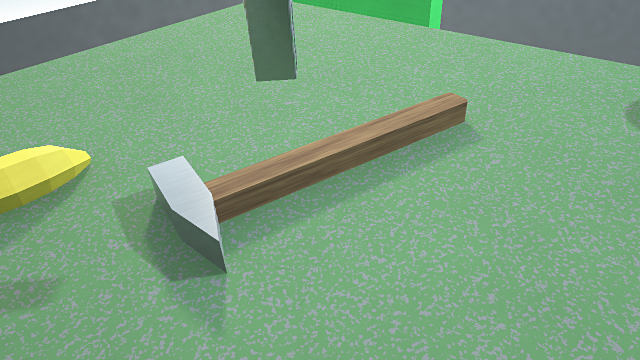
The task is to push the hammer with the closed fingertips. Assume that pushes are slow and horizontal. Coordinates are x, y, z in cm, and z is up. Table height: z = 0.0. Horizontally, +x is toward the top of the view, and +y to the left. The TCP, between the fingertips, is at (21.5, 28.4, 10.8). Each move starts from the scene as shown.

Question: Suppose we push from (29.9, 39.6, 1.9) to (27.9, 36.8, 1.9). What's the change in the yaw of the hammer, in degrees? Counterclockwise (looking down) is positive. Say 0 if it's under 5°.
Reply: 0

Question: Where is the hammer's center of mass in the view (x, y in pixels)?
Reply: (213, 195)

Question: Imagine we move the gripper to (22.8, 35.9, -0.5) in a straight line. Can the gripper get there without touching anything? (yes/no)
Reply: no

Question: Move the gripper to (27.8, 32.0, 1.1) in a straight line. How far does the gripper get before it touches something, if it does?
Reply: About 11.3 cm

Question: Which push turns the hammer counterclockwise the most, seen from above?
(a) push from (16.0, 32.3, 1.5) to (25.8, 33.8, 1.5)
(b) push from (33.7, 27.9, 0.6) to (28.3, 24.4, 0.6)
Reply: (a)
